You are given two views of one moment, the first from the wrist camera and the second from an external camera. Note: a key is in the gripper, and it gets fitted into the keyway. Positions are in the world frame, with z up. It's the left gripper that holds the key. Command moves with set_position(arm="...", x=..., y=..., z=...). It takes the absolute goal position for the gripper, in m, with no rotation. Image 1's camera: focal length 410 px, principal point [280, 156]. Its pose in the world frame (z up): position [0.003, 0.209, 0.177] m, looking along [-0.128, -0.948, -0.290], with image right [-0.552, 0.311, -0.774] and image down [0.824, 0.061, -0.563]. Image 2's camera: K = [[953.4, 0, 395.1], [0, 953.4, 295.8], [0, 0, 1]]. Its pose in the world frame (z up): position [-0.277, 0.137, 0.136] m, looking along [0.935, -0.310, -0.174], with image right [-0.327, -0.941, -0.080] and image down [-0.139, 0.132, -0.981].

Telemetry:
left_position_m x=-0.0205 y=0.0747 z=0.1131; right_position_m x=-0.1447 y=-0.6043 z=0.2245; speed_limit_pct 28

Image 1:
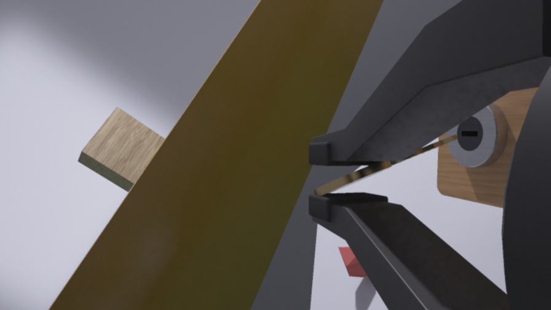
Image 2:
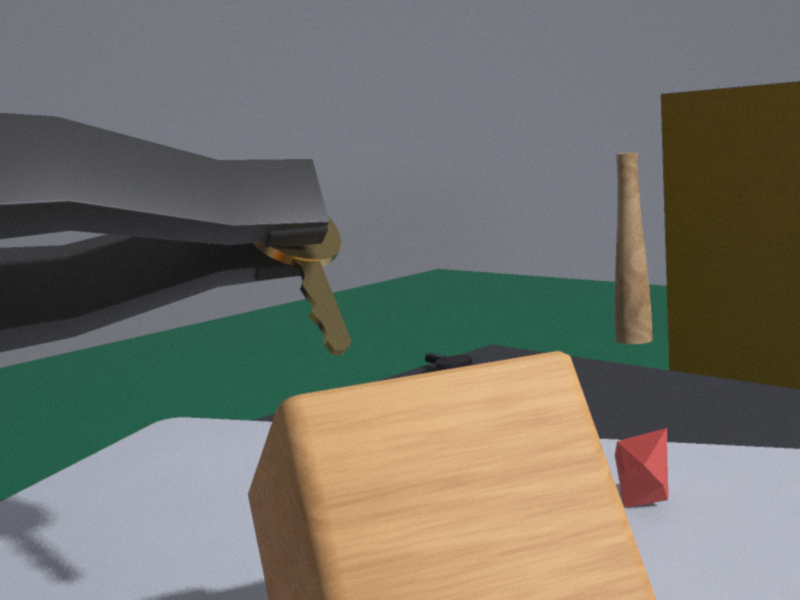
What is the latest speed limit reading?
28%
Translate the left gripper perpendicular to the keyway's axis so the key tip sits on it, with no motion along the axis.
set_position(arm="left", x=-0.0218, y=0.0637, z=0.1140)
